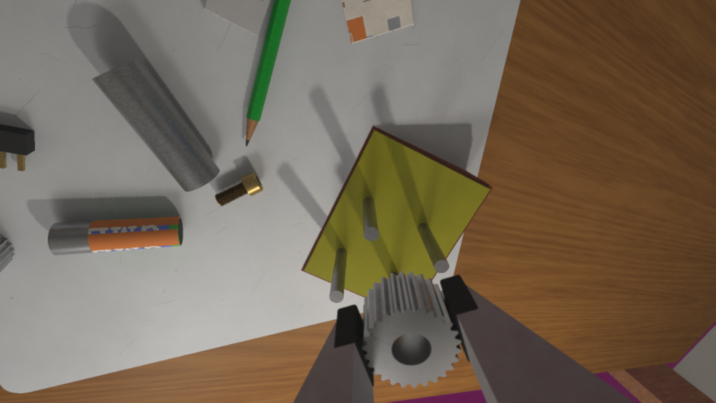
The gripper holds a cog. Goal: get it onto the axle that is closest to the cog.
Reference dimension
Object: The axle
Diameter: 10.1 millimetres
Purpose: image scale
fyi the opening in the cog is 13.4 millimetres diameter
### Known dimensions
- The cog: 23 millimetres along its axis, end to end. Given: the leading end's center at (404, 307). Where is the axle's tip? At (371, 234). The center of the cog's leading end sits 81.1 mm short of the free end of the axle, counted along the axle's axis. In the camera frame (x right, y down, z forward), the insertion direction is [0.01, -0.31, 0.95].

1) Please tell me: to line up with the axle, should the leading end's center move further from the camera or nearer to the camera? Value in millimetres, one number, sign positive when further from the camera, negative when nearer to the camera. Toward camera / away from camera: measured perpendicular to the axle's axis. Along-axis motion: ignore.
2.5
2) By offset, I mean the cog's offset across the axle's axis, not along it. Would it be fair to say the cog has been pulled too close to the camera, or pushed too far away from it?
pulled
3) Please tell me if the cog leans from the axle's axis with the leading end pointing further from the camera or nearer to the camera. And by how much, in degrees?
0.6° further
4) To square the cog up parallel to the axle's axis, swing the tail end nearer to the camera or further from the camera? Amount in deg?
0.6° further
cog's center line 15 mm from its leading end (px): (408, 333)
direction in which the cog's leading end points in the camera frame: [0.03, -0.31, 0.95]
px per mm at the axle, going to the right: 1.5
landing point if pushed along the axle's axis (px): (387, 228)
